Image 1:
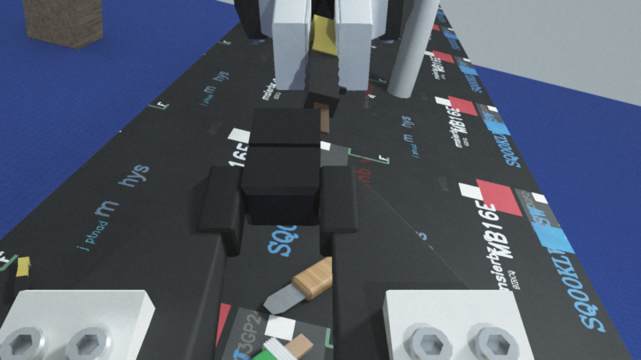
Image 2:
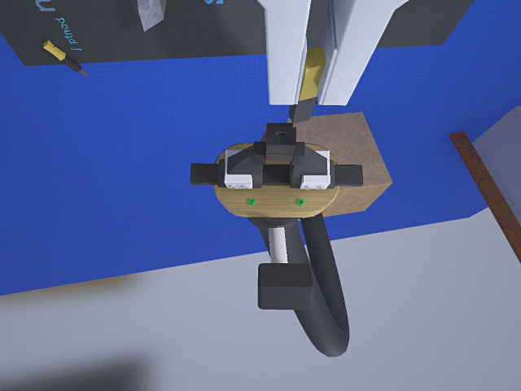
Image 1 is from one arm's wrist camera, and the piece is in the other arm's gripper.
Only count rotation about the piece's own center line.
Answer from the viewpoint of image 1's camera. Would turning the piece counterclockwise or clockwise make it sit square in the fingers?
Counterclockwise

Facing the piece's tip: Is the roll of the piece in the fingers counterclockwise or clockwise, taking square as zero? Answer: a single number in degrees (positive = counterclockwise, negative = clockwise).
-16.1

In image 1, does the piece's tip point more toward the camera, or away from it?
Toward

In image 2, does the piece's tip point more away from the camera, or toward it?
Away
